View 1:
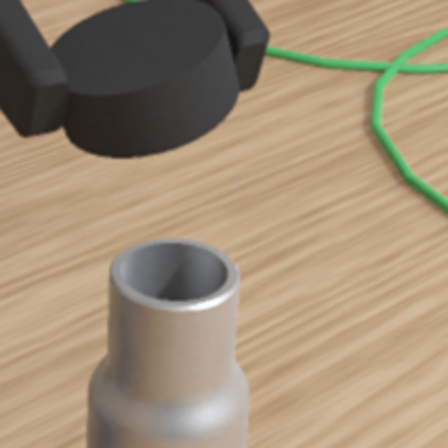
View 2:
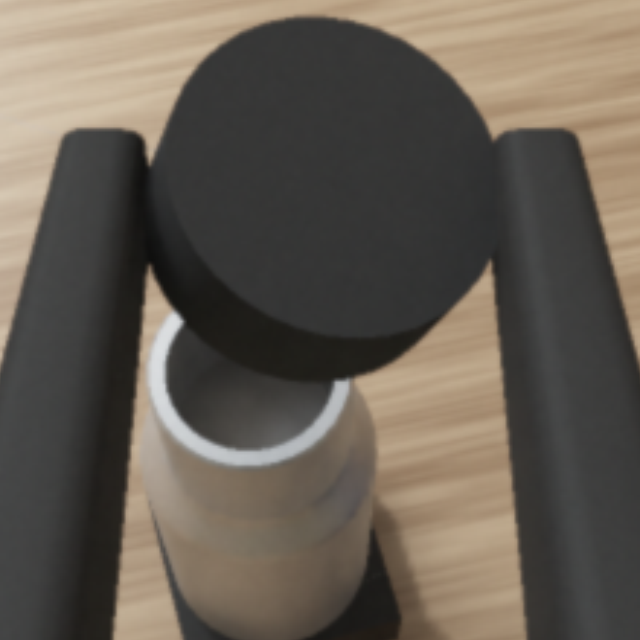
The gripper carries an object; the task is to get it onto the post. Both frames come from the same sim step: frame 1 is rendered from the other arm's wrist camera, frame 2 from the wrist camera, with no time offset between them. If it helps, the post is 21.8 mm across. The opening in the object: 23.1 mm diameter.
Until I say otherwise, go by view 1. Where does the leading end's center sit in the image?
(151, 107)

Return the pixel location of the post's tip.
(174, 271)

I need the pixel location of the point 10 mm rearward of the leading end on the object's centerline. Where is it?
(136, 52)

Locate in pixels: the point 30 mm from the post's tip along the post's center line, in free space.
(182, 110)

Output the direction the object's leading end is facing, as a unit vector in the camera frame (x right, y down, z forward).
[0.21, 0.81, 0.54]

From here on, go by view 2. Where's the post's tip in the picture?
(250, 369)

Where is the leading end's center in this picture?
(301, 228)

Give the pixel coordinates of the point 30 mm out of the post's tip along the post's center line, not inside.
(235, 239)

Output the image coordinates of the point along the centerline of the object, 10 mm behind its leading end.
(334, 178)

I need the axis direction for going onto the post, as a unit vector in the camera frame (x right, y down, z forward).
[0.00, 0.44, 0.90]

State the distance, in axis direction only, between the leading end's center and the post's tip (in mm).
31.8

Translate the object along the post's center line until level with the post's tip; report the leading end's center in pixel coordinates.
(304, 368)

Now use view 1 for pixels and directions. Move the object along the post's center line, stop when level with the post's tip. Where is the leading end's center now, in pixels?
(145, 279)

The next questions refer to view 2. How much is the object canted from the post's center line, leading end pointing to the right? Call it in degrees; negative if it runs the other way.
-16

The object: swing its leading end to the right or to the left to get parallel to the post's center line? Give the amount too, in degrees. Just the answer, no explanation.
16° right

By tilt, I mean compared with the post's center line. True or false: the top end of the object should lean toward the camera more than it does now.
False

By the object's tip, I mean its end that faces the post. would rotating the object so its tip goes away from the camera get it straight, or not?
no

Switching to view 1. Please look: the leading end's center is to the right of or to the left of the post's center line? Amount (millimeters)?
4.8 mm left

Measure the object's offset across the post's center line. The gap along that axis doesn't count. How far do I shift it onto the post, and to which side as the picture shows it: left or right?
4.8 mm to the right
